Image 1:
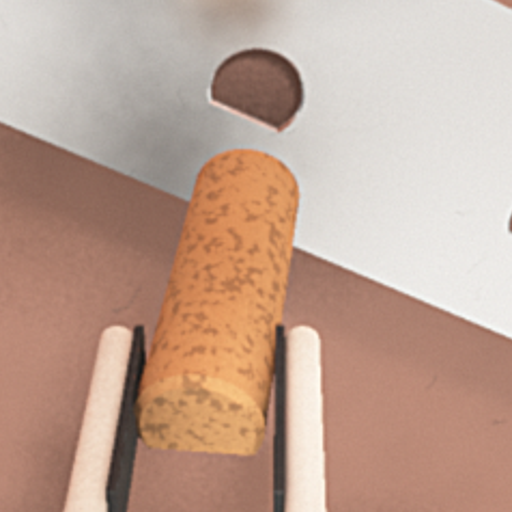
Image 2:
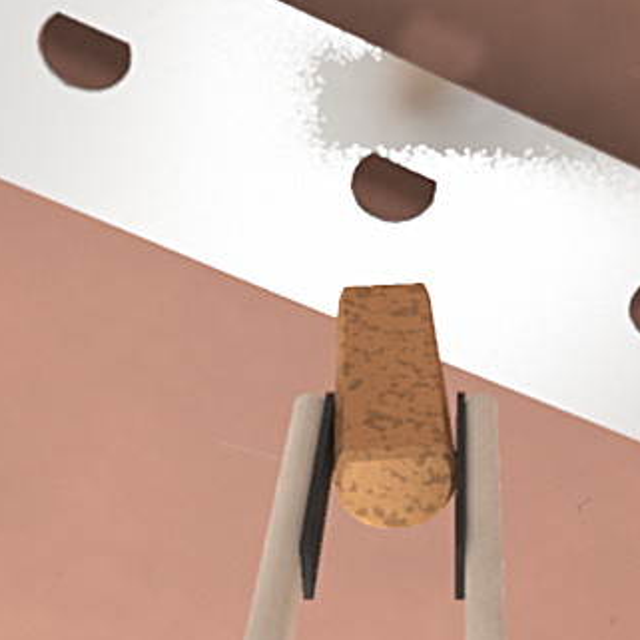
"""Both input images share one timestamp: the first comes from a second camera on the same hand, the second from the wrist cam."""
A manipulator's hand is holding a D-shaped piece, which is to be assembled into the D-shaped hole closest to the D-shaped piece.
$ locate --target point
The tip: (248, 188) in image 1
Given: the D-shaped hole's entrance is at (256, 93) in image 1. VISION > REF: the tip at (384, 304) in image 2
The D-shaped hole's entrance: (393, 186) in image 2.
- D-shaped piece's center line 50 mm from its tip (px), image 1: (202, 406)
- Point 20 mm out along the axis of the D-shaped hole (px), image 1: (257, 136)
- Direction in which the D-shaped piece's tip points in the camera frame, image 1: [0.10, -0.52, 0.85]
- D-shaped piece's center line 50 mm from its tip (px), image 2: (395, 464)
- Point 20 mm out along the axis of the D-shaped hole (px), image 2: (385, 236)
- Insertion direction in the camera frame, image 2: [0.03, -0.50, 0.87]
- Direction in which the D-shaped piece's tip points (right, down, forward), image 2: [-0.10, -0.37, 0.92]
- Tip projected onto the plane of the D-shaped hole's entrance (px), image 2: (401, 189)
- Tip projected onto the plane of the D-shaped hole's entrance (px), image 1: (248, 90)

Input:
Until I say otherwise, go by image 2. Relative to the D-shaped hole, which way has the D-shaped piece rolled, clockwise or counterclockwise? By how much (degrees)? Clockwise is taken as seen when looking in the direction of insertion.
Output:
Counterclockwise, 26.5°

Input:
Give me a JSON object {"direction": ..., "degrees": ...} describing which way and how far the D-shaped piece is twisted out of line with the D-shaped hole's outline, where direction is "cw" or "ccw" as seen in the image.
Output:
{"direction": "ccw", "degrees": 26.5}

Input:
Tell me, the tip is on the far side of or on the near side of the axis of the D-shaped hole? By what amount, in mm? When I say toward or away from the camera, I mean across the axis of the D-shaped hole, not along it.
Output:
0 mm

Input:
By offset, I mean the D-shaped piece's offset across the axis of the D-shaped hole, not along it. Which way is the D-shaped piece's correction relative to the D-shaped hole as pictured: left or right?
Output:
Left

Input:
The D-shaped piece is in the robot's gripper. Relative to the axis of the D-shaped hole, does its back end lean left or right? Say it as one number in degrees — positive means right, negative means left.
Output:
5.7

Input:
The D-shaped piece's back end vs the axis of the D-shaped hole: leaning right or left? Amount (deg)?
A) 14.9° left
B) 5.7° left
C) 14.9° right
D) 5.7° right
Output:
D

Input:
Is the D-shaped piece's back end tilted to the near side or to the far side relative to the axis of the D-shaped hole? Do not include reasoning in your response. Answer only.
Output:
Near side

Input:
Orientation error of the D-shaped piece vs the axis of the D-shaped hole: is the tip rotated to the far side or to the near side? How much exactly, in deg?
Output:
Far side, 9.2°
